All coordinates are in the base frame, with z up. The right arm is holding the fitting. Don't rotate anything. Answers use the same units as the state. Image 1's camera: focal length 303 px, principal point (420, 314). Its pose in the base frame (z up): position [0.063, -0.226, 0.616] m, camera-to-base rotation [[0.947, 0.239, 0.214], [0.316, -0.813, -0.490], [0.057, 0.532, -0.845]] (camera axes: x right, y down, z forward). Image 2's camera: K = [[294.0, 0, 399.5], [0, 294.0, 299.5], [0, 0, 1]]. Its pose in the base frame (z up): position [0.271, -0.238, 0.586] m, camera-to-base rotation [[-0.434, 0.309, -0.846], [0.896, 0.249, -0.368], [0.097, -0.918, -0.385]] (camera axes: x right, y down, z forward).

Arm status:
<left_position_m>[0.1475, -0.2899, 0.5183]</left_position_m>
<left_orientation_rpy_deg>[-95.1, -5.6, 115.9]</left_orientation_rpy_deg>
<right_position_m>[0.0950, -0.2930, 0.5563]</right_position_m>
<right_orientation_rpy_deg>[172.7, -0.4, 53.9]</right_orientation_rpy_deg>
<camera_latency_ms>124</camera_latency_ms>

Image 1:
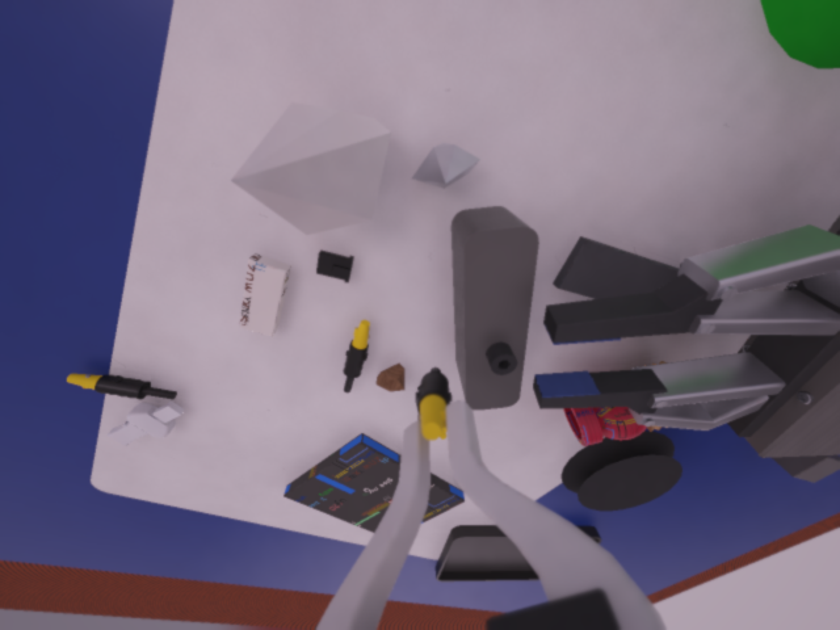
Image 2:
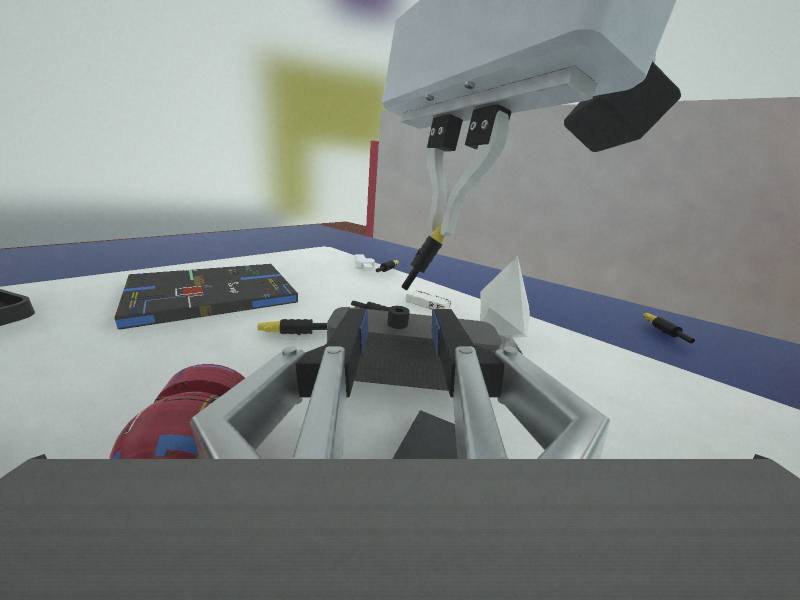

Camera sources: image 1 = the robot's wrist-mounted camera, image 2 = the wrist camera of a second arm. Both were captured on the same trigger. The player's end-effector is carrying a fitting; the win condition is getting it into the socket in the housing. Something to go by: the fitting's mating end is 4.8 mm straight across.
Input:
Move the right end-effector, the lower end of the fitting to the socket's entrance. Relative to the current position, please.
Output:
[0.0287, 0.0105, -0.0019]

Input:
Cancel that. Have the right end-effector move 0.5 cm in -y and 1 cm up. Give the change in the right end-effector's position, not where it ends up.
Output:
[0.0000, -0.0050, 0.0100]
